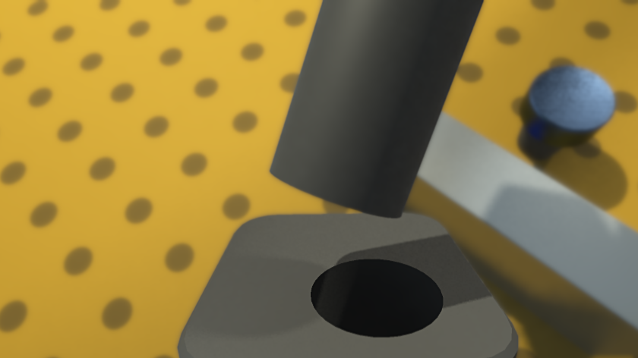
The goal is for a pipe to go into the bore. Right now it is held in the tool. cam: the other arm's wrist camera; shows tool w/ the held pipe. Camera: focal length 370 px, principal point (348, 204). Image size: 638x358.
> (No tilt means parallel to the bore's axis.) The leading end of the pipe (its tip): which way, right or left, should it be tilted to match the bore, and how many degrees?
Right, 18°

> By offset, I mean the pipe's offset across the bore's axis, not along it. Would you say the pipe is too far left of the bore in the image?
Yes

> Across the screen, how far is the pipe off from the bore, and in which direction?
4.7 mm to the left

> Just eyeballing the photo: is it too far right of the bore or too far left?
It's too far left.

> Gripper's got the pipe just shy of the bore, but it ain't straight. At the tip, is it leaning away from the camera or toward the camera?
Toward

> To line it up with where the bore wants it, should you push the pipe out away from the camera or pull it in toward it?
Pull in

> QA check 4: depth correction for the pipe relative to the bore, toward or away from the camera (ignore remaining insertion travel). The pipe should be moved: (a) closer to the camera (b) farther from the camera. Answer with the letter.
a

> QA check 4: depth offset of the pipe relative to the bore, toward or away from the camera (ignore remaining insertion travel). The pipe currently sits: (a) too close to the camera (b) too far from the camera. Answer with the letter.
b
